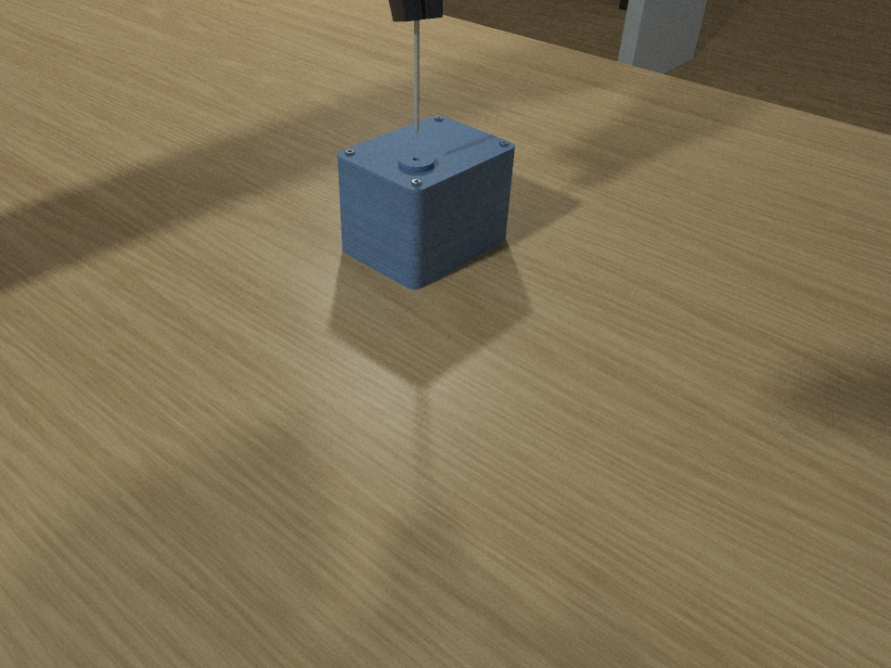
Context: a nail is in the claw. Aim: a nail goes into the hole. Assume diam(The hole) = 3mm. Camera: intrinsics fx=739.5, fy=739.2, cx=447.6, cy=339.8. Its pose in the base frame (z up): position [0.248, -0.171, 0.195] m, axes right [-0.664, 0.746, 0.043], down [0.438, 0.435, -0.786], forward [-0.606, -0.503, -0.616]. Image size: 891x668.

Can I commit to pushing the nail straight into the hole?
Yes. It's lined up and straight, so guide it straight in.
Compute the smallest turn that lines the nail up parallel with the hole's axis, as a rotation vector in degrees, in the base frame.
[-2, 1, 0]
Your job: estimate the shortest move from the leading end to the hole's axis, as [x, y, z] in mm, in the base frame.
[0.0, 0.0, 0.0]
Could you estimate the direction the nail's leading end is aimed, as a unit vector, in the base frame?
[0.01, 0.04, -1.00]
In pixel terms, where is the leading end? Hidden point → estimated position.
(416, 135)
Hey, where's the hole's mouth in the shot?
(416, 159)
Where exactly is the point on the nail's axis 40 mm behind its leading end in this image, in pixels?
(416, 40)
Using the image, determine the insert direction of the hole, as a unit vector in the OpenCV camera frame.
[-0.04, 0.79, 0.62]
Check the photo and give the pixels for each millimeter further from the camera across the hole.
0.9
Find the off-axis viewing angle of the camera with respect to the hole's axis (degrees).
66°
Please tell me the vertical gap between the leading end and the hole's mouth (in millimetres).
11.1 mm
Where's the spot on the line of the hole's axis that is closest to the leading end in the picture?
(416, 135)
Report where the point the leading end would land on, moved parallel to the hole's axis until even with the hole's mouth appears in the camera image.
(416, 159)
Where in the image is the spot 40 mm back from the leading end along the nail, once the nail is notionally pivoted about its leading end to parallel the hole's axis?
(418, 41)
